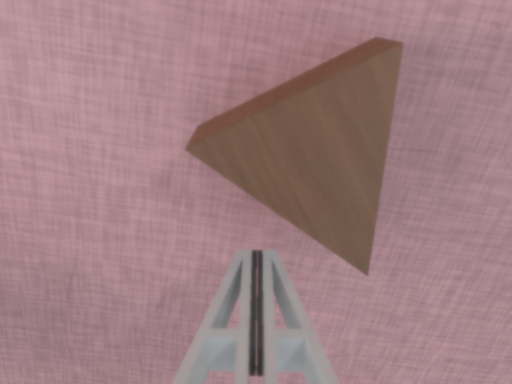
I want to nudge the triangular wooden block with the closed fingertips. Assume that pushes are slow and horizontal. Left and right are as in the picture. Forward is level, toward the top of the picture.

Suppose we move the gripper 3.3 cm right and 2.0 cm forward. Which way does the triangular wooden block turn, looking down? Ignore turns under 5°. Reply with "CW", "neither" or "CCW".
CCW

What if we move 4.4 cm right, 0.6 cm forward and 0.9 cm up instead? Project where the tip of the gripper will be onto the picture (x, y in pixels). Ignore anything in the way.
(433, 266)

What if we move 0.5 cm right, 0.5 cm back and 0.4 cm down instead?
(275, 268)

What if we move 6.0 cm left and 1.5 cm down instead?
(67, 233)
